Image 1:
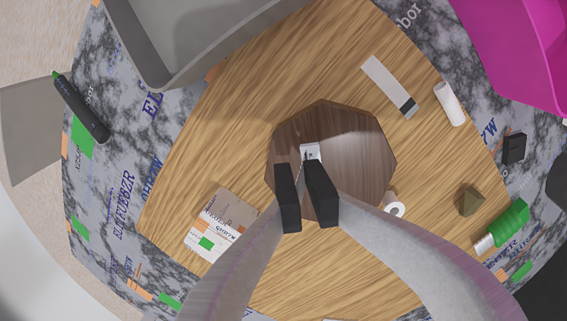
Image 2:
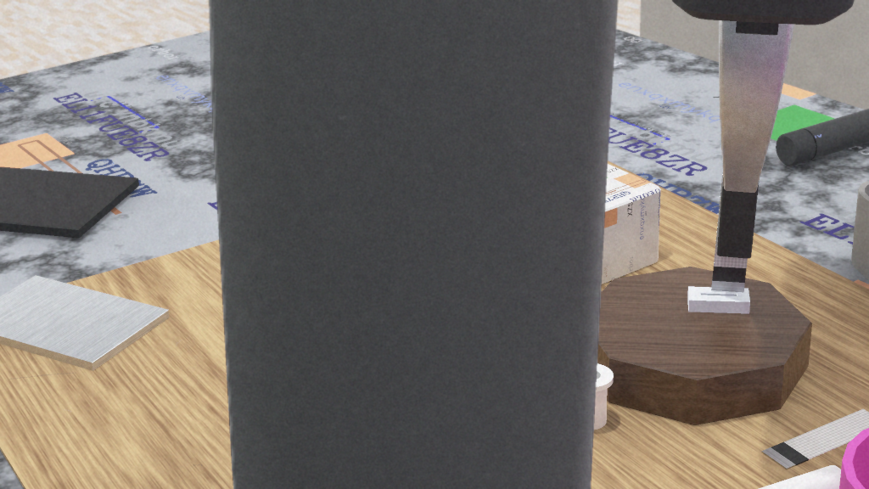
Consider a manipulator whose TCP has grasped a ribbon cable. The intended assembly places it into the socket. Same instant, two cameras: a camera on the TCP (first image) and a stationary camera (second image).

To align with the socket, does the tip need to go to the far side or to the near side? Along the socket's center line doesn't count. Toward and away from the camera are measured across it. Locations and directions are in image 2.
Near side
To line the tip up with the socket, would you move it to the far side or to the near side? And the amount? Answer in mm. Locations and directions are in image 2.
2 mm to the near side
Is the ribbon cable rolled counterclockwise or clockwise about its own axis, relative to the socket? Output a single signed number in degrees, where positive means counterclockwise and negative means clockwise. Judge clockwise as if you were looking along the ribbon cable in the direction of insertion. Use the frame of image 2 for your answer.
0.0
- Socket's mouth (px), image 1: (312, 164)
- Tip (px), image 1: (307, 159)
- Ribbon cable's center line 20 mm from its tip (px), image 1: (303, 173)
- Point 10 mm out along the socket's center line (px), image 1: (311, 171)
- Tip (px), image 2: (727, 291)
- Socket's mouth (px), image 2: (718, 294)
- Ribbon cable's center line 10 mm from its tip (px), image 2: (729, 267)
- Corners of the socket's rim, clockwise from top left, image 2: (701, 292), (736, 293), (736, 295), (701, 294)
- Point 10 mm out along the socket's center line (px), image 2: (720, 270)
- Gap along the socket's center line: 0 mm
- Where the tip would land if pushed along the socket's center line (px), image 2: (727, 291)
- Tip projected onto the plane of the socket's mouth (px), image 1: (307, 159)
